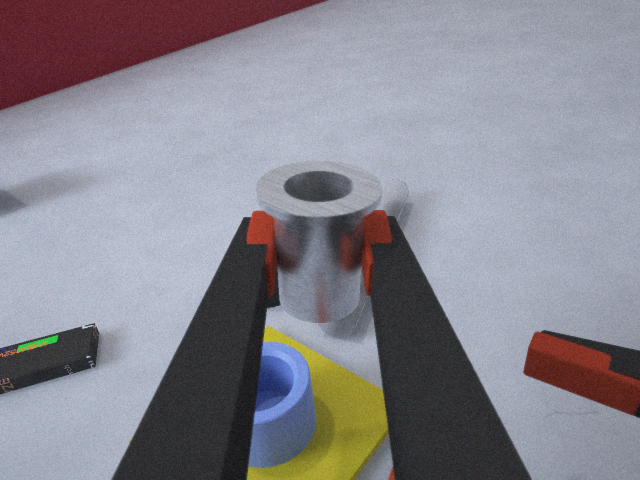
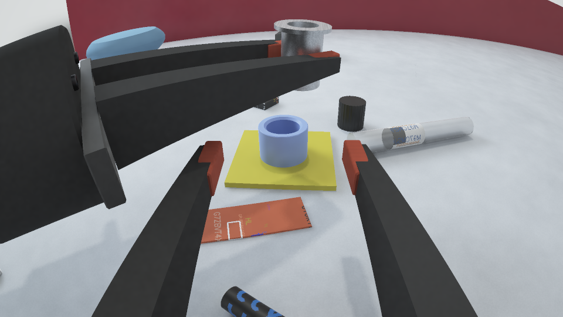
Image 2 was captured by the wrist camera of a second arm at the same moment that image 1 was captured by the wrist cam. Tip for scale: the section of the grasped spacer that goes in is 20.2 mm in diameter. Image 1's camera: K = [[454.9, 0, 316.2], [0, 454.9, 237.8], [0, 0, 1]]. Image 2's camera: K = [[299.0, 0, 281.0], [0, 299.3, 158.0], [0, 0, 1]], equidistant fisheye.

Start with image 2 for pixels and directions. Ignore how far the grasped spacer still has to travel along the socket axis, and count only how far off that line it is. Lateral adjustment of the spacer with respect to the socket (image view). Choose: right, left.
Left

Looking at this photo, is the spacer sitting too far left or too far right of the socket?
It's sitting too far right.

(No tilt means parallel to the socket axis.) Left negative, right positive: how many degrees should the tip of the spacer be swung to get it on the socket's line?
3°

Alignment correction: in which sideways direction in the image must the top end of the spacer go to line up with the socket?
Left

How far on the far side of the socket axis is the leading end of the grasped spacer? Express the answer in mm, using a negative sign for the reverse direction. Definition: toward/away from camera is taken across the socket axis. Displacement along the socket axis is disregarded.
-19

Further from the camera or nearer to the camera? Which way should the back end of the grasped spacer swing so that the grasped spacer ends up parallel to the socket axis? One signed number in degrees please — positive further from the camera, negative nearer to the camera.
4

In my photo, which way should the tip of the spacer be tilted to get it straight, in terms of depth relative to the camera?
Toward the camera
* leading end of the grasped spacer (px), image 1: [319, 295]
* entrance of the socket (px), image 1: [258, 378]
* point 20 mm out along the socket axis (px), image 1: [247, 329]
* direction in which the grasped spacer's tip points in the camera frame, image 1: [0.01, 0.84, 0.54]
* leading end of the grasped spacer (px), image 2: [299, 83]
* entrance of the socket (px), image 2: [283, 124]
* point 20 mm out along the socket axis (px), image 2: [282, 94]
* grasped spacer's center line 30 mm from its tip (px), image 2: [303, 25]
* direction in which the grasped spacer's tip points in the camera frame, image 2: [-0.03, 0.80, 0.60]
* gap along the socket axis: 34 mm
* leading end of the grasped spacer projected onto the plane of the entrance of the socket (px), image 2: [299, 140]
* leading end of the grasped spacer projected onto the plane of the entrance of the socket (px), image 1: [329, 384]
